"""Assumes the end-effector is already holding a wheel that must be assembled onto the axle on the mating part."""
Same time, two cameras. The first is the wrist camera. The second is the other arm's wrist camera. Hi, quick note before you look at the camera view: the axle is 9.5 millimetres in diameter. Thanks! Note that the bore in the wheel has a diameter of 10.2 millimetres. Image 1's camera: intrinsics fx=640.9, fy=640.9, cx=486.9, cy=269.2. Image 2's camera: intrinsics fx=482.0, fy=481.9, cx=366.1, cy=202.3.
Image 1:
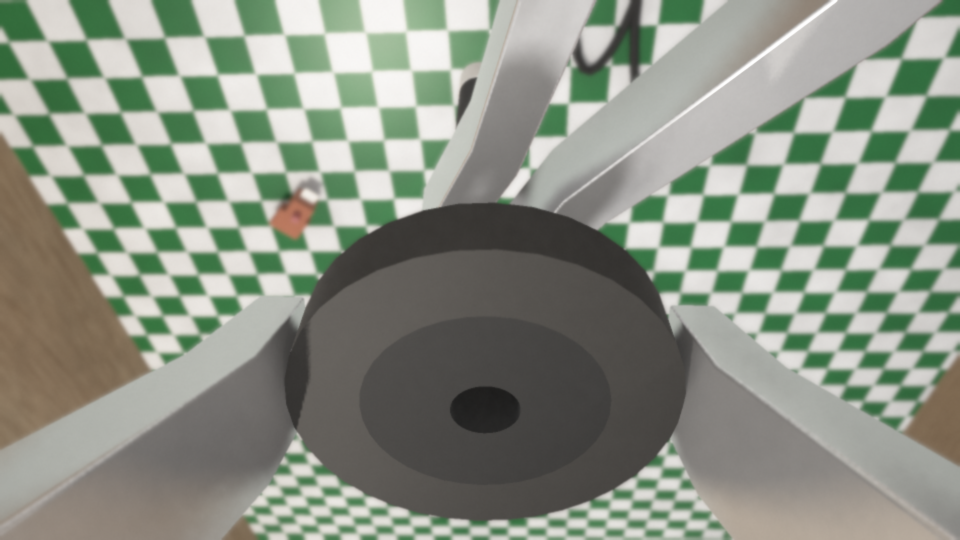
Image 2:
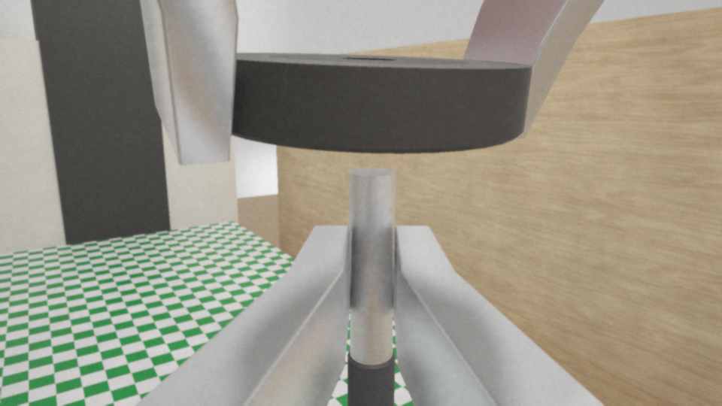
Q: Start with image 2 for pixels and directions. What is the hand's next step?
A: Swing the wheel's back end 4 degrees to the far side, pivoting on its leading end. Move the wheel 0.0011 m right and 0.0049 m to the far side. Then slide it straight on.
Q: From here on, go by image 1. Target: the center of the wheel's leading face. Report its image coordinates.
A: (485, 354)
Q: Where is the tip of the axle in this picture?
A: (466, 320)
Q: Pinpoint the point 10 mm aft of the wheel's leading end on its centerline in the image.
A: (485, 403)
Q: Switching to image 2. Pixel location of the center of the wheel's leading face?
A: (367, 121)
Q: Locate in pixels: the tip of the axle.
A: (372, 171)
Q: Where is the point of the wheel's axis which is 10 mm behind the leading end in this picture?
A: (369, 66)
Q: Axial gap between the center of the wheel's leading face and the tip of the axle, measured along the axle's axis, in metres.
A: 0.0106 m
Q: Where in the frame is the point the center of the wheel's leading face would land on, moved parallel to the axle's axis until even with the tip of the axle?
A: (367, 176)
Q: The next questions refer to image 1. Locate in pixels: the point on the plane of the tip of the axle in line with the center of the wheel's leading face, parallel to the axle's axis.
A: (486, 306)
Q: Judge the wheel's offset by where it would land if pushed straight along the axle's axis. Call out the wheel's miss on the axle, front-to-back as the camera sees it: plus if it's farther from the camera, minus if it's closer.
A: -3.6 mm
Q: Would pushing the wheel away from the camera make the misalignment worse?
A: No
